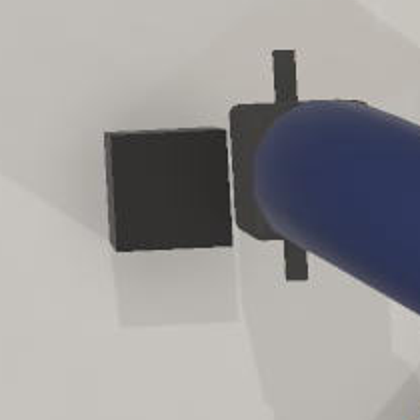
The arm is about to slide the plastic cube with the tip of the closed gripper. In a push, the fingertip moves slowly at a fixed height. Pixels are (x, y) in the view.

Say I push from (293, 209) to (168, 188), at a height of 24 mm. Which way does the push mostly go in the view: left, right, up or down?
left

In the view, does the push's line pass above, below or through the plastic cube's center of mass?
Through it

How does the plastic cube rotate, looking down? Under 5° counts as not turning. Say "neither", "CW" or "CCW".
neither
